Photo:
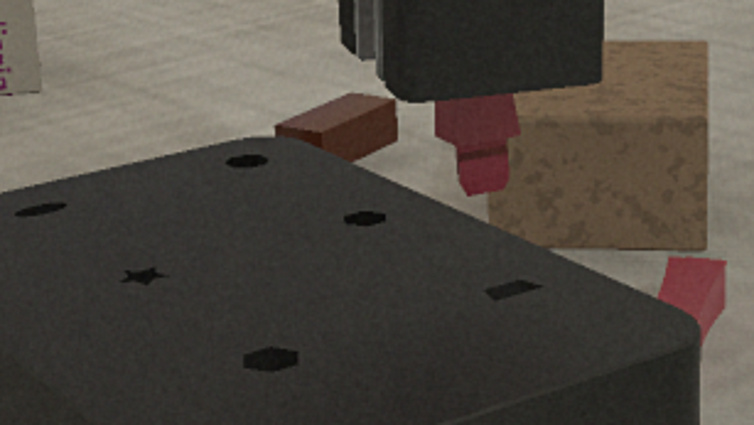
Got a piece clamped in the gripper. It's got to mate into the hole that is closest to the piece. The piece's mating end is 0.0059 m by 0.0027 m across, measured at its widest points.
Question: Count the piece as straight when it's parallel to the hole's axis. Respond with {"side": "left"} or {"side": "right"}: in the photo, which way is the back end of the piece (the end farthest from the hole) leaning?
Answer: {"side": "left"}
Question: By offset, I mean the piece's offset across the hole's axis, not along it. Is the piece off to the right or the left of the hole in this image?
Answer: The left
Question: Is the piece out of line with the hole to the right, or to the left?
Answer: left
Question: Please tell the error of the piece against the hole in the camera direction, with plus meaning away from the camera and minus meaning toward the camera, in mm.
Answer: +6.4 mm
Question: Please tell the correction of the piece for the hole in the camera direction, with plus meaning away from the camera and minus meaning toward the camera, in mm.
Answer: -6.4 mm
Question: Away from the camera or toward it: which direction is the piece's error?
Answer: Away from the camera.
